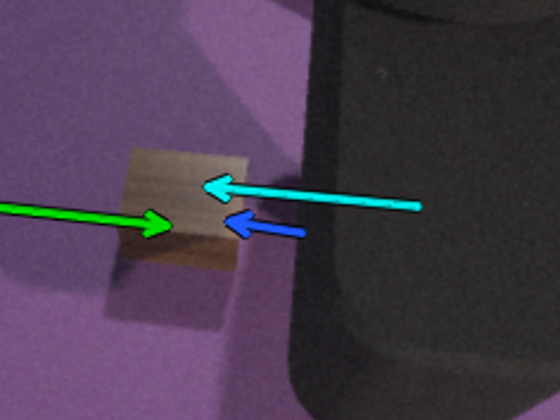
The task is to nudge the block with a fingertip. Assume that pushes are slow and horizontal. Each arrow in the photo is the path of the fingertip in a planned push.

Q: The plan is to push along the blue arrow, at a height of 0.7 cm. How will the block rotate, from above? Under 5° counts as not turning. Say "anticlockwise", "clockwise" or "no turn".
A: no turn
